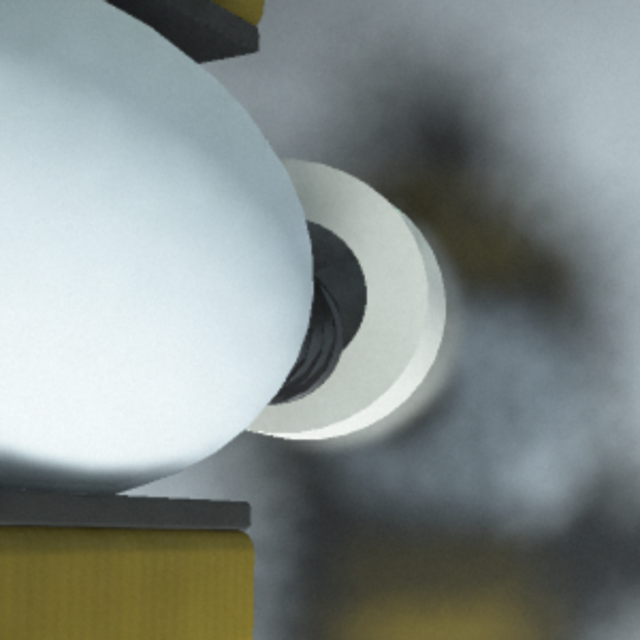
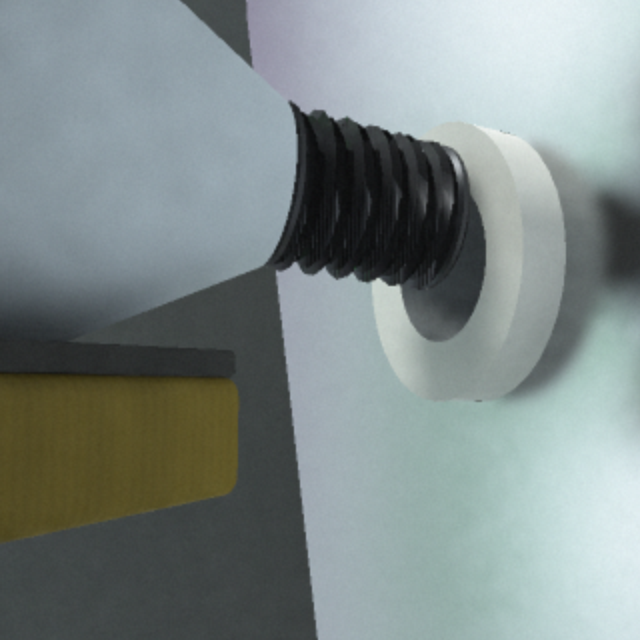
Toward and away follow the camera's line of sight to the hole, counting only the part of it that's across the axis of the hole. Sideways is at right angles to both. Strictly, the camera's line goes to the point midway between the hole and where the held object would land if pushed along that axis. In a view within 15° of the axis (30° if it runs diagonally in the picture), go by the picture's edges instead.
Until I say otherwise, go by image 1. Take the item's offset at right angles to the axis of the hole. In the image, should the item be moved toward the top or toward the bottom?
Top
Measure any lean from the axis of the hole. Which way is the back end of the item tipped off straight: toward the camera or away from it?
The back end is tipped toward the camera.
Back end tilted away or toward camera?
toward
